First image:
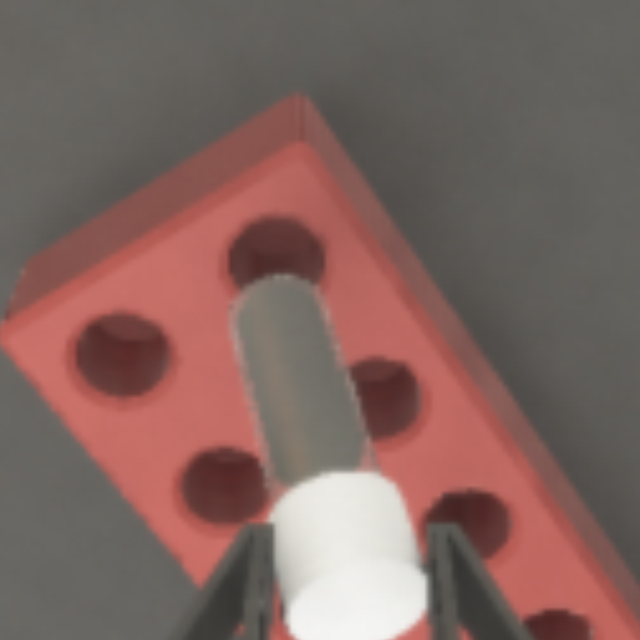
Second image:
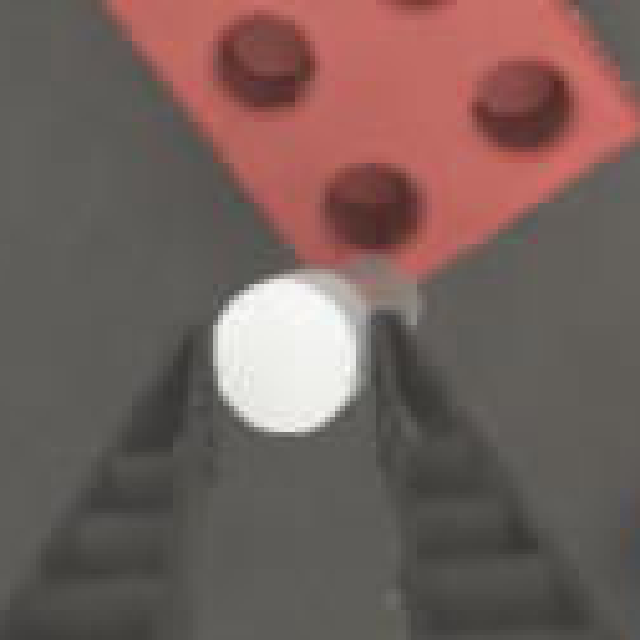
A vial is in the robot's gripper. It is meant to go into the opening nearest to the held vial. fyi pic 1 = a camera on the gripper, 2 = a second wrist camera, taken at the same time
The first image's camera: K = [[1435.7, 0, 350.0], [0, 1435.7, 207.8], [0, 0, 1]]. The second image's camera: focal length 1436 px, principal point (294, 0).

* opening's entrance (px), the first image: (276, 266)
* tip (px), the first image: (275, 308)
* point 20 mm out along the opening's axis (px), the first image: (276, 319)
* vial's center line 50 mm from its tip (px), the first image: (355, 592)
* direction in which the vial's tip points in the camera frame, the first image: [-0.23, -0.62, 0.75]
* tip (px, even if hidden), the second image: (373, 303)
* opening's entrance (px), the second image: (371, 210)
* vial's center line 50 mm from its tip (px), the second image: (287, 353)
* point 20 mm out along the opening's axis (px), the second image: (371, 257)
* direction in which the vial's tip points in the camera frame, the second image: [0.25, 0.09, 0.96]
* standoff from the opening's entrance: 26.3 mm
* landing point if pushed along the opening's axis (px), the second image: (372, 237)
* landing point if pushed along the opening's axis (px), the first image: (276, 239)
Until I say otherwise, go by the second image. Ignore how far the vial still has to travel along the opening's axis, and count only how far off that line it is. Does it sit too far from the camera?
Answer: Yes.
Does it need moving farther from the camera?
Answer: No.
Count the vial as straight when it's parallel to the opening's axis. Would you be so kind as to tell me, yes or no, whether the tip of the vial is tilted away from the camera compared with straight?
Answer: Yes
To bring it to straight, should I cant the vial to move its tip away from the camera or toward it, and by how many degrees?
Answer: Tip toward the camera, 18°
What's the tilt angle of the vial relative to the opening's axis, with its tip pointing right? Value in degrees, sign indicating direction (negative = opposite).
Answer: 12
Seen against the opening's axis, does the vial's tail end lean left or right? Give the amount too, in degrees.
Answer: left, 12 degrees
